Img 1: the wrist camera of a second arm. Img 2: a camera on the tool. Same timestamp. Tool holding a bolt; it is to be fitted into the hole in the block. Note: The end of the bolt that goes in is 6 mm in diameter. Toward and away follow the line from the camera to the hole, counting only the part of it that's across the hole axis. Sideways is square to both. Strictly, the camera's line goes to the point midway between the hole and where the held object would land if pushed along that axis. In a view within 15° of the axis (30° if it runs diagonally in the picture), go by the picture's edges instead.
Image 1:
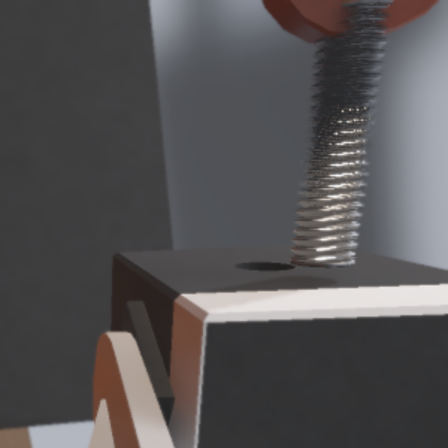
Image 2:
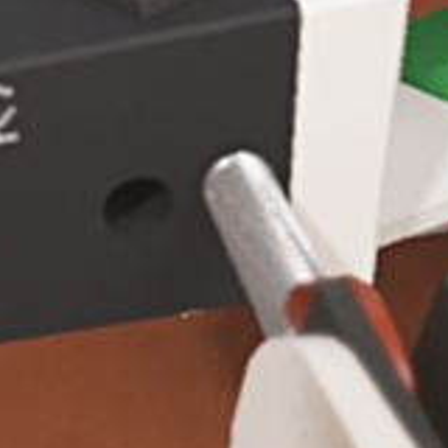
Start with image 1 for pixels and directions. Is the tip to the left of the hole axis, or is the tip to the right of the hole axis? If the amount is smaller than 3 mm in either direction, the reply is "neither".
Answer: Right
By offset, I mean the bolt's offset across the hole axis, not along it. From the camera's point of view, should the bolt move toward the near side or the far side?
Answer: Toward the far side.
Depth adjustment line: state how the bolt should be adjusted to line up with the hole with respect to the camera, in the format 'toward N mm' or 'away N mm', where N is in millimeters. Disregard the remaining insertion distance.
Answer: away 7 mm
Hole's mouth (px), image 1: (264, 266)
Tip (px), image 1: (321, 263)
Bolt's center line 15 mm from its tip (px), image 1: (342, 105)
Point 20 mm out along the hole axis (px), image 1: (283, 79)
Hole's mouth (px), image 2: (137, 207)
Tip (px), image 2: (236, 181)
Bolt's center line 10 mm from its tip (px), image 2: (267, 246)
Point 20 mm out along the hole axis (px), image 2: (185, 345)
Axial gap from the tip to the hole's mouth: 2 mm
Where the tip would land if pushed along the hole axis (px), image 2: (232, 173)
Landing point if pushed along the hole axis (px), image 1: (319, 278)
